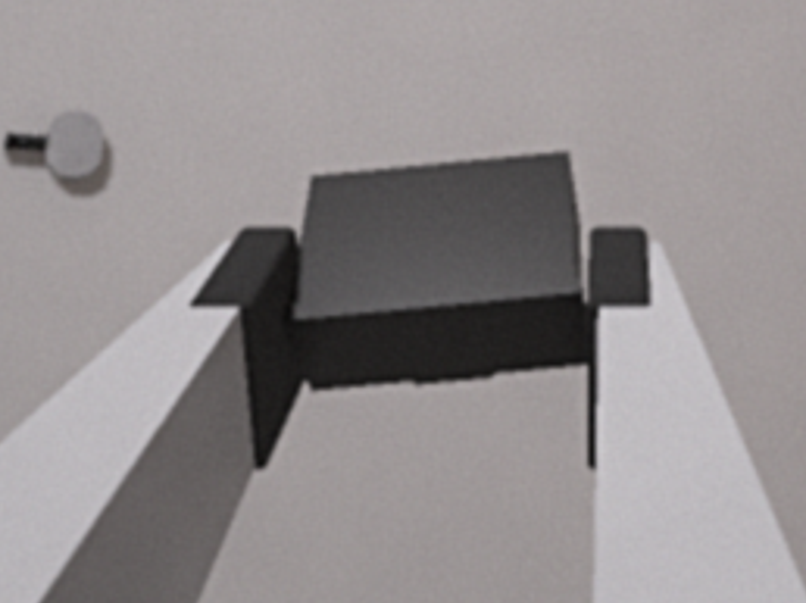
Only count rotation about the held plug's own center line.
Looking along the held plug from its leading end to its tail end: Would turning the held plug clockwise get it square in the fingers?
No

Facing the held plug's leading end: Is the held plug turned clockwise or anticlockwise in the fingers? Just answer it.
Clockwise
